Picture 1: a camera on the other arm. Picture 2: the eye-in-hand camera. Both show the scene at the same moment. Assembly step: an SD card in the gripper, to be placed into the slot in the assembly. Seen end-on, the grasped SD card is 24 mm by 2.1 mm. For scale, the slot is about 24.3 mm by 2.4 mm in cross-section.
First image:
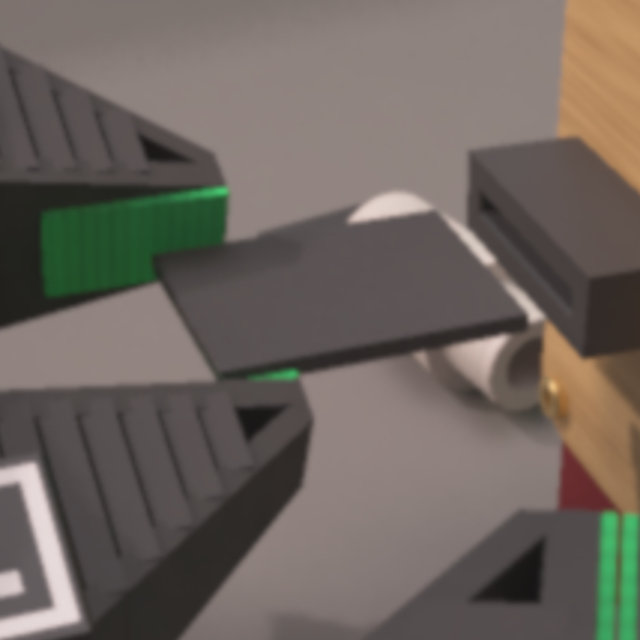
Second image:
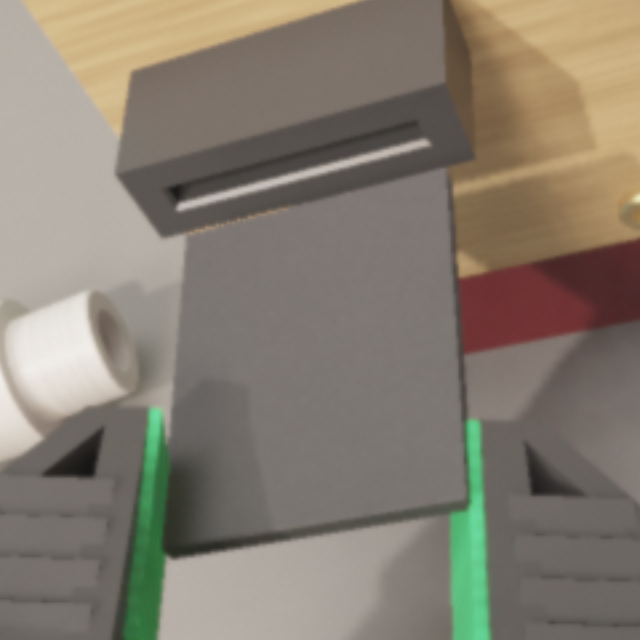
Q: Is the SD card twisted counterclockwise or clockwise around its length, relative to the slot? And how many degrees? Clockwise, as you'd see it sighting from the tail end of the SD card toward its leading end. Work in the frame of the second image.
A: clockwise, 1 degree

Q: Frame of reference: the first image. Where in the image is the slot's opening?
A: (522, 250)

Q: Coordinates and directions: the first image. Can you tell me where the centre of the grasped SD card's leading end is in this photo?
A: (481, 267)

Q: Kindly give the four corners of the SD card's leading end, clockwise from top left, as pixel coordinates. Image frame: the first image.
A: (437, 208), (530, 313), (529, 331), (436, 225)

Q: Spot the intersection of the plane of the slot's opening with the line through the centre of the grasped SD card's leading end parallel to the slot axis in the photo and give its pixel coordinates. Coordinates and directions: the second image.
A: (317, 158)

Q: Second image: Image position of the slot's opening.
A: (292, 167)

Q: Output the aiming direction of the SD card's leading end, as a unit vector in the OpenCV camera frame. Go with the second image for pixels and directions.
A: [0.03, -0.84, 0.55]

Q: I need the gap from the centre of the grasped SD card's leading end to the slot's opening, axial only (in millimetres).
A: 6.0 mm

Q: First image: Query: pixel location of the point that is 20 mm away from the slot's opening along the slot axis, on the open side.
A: (347, 278)

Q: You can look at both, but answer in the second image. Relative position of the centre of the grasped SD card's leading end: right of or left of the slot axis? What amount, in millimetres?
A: right, 2.2 mm

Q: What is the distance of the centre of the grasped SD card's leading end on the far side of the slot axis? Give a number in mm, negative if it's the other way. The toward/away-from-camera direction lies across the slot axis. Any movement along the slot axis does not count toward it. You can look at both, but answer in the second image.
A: -1.3

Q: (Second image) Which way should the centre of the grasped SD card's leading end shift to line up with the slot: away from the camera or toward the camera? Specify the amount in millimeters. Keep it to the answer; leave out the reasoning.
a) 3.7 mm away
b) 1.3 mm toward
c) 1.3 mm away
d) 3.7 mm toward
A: c

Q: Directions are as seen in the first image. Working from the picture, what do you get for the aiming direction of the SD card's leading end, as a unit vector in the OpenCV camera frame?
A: [0.90, -0.22, 0.39]

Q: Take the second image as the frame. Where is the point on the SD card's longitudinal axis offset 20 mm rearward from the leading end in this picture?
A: (313, 397)

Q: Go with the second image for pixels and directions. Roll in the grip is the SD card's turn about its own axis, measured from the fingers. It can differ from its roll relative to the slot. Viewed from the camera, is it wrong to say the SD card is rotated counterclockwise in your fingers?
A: No

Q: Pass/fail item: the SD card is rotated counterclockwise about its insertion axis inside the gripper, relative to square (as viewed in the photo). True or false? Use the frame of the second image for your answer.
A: True

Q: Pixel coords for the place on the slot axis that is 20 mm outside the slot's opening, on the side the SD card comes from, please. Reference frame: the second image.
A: (282, 345)

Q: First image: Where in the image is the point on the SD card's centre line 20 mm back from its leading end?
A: (300, 298)

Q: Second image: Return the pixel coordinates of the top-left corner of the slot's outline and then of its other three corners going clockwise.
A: (166, 190), (416, 123), (425, 142), (178, 207)

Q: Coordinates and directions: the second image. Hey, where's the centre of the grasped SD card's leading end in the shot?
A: (315, 208)

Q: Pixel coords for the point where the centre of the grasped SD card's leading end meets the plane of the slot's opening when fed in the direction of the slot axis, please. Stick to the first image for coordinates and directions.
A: (532, 258)

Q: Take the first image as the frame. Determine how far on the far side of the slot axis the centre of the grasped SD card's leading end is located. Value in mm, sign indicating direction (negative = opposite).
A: -2.4

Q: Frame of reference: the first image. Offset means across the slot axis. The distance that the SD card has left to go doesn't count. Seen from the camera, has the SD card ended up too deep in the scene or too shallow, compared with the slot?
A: Too shallow
